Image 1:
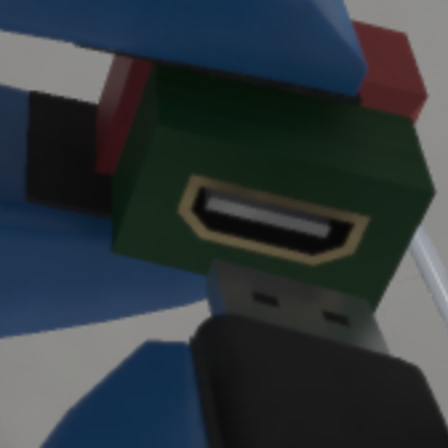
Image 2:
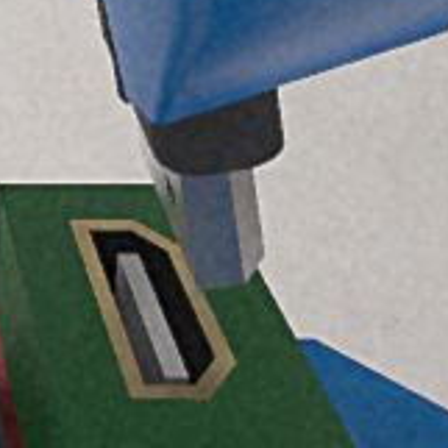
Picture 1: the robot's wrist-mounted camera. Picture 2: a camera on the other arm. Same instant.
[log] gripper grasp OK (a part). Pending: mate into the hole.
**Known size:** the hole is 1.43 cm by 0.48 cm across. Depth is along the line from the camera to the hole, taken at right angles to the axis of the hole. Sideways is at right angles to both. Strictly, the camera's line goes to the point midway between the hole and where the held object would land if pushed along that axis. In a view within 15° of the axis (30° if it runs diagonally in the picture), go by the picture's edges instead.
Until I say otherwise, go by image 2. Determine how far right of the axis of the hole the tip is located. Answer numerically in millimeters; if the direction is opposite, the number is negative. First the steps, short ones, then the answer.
Tip at (204, 214), hole at (152, 301)
Gap along the axis ≈ 5.1 mm
Pushed straight in, it lands at (196, 283)
Its miss has a component of 43.2 px right
Scale that way ≈ 16.85 px/mm
Offset = 43.2 / 16.85 = 2.6 mm
Answer: 2.6

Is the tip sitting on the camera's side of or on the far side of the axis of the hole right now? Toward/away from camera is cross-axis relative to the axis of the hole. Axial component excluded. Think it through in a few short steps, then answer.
Image 2: tip at (204, 214), hole at (152, 301)
Image 1: tip at (281, 299), hole at (268, 223)
Let g be the gap along the axis, d the offset away from image 2's camera, and s the offset to the right in image 2
s ≈ 2.6 mm
In image 2 it looks 5.7 mm out along the axis: 0.8 g + 0.6 d - 0.01 s = 5.7
In image 1 it looks 0.2 mm across the axis (right is positive): 0.72 d - 0.69 s = 0.2
Solving: g = 5.1 mm, d = 2.8 mm
Answer: Far side

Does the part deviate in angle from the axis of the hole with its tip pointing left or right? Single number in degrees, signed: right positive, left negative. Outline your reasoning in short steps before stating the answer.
Tip at (204, 214)
10 mm back along its center line: (182, 74)
If it were straight, that would be at (219, 72)
The difference has a component of 36.2 px left
At about 17.51 px/mm, that's 36.2 / 17.51 = 2.1 mm
Its tail end leans asin(2.1 / 10) = 12° that way, so its tip points right
Answer: 12
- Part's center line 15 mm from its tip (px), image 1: (321, 425)
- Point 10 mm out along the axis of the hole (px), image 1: (281, 313)
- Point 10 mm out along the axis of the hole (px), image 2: (165, 162)
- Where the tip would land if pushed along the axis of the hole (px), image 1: (275, 254)
